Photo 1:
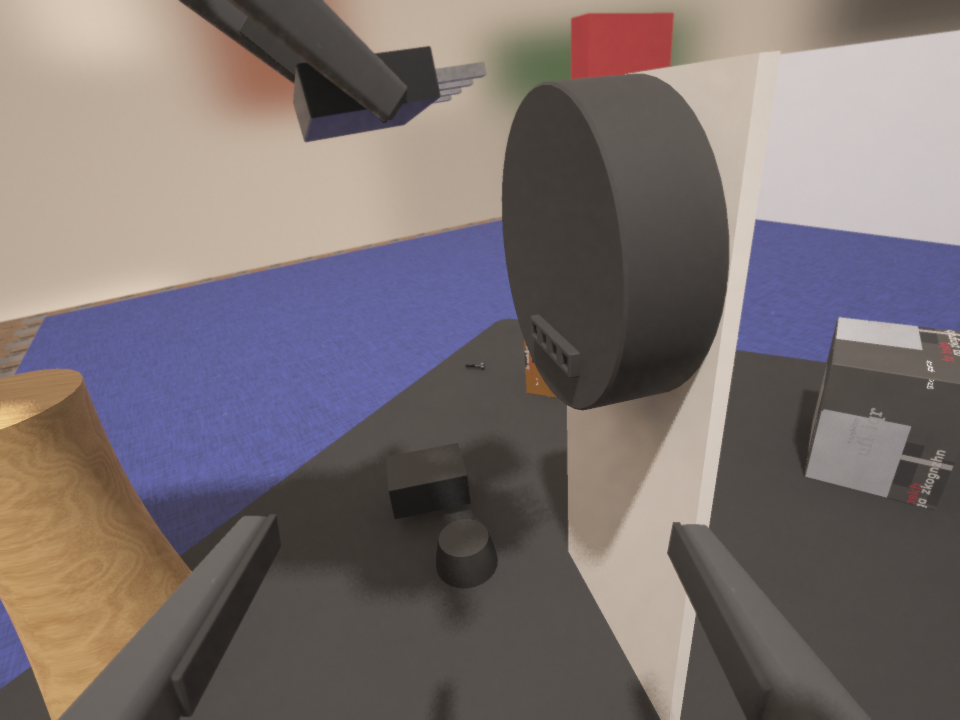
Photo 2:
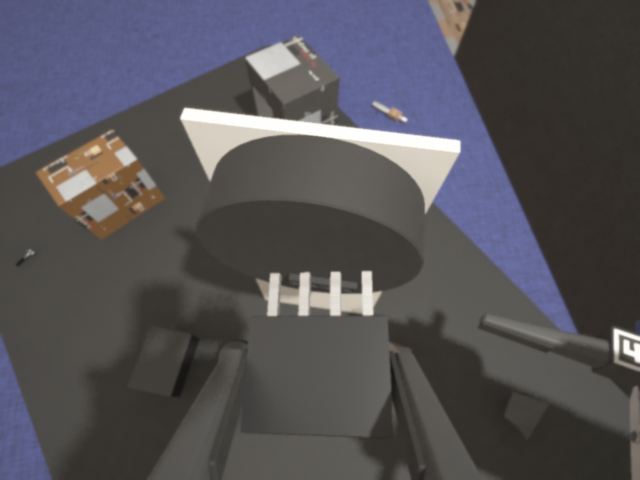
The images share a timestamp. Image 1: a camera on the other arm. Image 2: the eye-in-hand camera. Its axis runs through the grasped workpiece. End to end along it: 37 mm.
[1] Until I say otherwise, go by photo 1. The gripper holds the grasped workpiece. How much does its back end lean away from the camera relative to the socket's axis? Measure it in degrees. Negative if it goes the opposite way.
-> -6
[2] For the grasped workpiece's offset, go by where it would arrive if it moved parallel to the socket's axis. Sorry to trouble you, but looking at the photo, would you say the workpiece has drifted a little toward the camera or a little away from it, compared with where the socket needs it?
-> toward
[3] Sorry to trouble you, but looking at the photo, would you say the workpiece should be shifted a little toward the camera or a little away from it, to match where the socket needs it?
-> away
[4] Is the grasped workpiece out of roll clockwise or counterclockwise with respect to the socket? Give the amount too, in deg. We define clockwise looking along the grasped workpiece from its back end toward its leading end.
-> 8° counterclockwise
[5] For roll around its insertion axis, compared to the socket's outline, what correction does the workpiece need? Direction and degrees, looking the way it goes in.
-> Clockwise 8°
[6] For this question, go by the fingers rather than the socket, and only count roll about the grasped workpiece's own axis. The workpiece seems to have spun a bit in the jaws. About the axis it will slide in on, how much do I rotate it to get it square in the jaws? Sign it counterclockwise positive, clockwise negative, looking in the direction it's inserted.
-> -8°
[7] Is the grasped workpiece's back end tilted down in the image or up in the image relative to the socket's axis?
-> down
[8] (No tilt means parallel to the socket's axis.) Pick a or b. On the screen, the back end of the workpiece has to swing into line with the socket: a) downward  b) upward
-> b
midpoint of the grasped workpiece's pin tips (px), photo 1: (464, 83)
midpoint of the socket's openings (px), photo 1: (548, 344)
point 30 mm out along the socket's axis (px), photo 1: (450, 363)
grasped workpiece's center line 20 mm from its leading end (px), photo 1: (379, 96)
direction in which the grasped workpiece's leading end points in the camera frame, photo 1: [0.92, -0.29, 0.27]
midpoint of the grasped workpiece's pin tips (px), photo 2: (320, 273)
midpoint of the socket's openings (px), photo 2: (322, 286)
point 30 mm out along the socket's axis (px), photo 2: (312, 353)
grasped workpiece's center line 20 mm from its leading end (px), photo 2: (319, 353)
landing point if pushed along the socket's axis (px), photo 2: (330, 211)
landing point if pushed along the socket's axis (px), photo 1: (542, 76)
